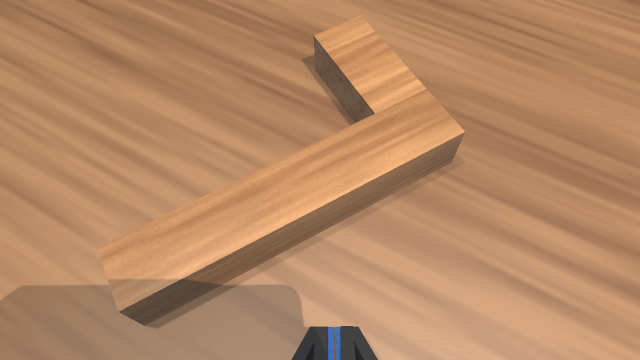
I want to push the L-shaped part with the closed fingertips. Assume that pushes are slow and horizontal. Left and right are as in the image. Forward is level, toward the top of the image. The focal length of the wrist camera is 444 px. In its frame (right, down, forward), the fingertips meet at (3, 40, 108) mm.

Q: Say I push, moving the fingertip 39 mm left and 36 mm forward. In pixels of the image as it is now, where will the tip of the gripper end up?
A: (195, 212)

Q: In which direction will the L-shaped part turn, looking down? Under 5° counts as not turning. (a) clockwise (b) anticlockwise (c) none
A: a
